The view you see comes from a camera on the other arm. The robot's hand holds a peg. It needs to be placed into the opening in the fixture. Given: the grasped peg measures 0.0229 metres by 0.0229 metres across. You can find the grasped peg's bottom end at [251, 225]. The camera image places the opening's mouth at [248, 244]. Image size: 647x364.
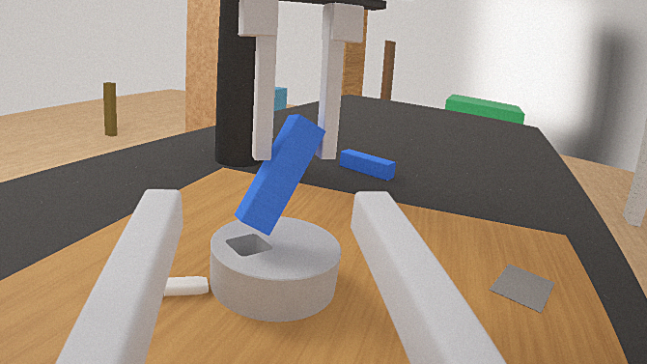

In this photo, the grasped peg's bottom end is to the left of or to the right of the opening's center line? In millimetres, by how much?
1.0 mm right
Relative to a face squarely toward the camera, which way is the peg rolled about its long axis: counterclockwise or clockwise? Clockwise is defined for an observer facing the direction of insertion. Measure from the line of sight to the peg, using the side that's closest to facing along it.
counterclockwise
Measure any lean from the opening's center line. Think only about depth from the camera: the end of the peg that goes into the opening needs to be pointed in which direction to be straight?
Away from the camera
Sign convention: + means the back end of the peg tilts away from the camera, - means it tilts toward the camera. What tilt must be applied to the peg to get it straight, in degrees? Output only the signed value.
-20.2
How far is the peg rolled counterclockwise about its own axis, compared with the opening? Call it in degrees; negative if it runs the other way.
-20.4
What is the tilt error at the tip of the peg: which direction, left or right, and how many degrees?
Left, 26.1°
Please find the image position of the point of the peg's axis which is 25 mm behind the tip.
[269, 192]
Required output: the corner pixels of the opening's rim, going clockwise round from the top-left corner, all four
[223, 240], [255, 233], [274, 248], [241, 257]
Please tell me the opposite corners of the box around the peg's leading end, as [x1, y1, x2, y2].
[233, 214, 270, 236]
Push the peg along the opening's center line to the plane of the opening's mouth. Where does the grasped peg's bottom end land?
[250, 245]
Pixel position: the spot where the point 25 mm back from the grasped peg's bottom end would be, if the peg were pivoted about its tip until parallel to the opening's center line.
[253, 190]
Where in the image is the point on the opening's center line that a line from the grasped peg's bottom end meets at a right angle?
[249, 224]
